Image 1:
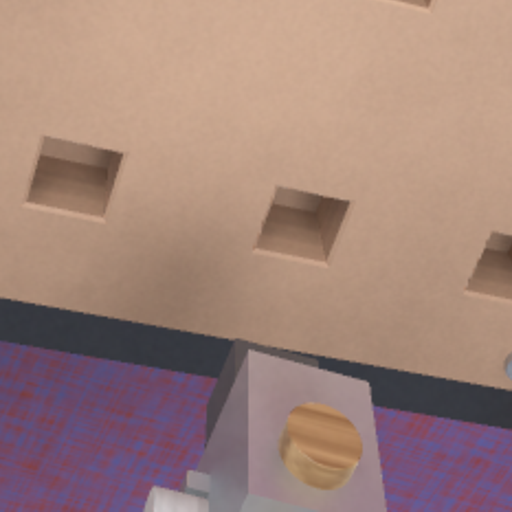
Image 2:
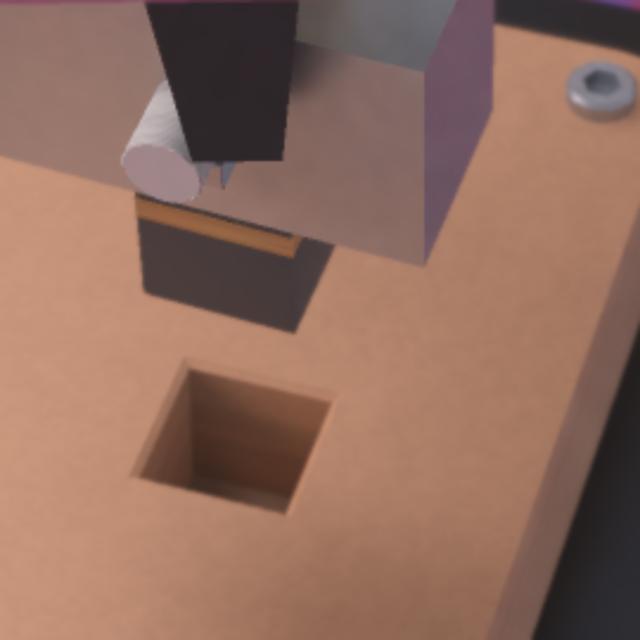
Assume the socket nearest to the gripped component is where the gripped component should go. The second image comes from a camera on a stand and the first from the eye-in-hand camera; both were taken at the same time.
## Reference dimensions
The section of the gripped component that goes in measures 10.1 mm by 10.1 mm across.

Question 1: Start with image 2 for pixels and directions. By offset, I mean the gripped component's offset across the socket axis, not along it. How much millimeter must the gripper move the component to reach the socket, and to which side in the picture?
1 mm to the left

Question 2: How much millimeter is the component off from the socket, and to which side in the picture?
1 mm to the right

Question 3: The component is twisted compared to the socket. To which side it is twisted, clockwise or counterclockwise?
Clockwise

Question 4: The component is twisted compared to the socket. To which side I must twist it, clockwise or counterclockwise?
Counterclockwise

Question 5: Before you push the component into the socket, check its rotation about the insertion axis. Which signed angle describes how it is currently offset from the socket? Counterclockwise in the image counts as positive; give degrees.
-2°

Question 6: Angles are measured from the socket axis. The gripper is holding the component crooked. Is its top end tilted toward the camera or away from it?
toward

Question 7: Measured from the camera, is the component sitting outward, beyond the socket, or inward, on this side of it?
Inward
